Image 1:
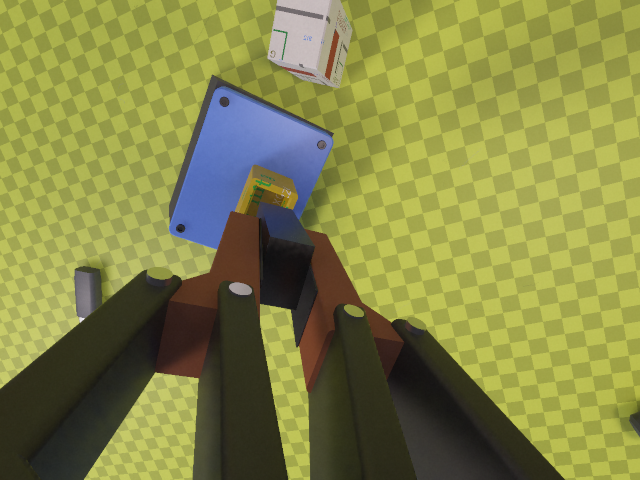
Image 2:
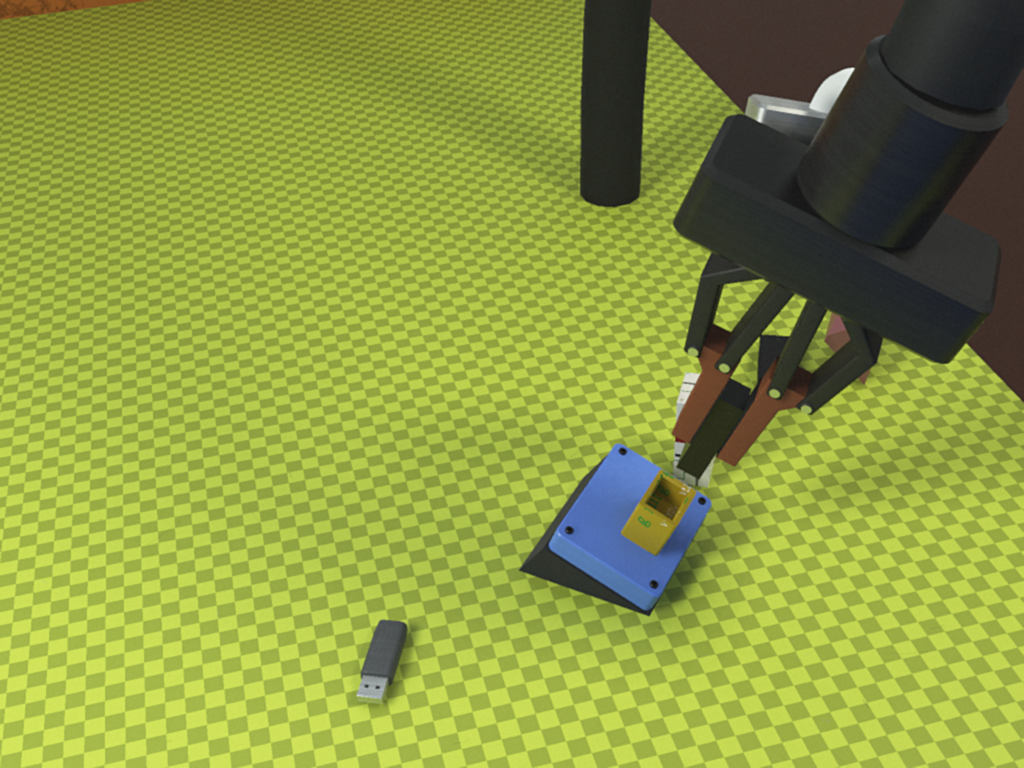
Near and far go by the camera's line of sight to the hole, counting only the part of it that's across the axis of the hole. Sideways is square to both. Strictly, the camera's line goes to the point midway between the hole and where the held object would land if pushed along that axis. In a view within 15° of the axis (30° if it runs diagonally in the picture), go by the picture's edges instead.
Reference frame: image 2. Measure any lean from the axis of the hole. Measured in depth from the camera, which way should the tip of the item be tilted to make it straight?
Away from the camera
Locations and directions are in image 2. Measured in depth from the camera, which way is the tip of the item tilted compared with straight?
Toward the camera
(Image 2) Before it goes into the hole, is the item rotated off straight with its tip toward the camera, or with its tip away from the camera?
It's rotated with its tip toward the camera.
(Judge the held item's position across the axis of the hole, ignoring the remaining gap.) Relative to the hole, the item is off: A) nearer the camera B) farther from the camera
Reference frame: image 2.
B
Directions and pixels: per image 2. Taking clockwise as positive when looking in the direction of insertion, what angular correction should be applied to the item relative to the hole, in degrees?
7°
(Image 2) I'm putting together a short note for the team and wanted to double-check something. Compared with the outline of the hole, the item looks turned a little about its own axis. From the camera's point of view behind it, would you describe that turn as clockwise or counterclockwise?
Counterclockwise
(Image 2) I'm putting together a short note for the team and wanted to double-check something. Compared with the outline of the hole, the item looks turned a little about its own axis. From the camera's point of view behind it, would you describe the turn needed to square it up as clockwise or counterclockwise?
Clockwise
